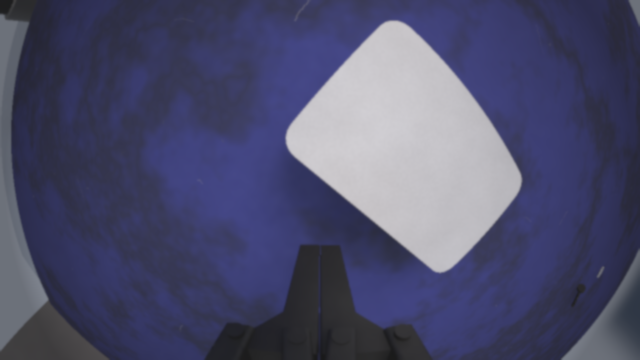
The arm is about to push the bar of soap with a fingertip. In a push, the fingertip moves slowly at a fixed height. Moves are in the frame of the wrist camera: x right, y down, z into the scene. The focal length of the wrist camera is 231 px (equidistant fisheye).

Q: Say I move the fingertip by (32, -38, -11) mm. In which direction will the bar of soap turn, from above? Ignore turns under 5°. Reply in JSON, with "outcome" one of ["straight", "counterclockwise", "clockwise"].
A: {"outcome": "straight"}

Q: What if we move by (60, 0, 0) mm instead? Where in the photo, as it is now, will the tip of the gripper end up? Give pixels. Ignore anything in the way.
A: (449, 252)
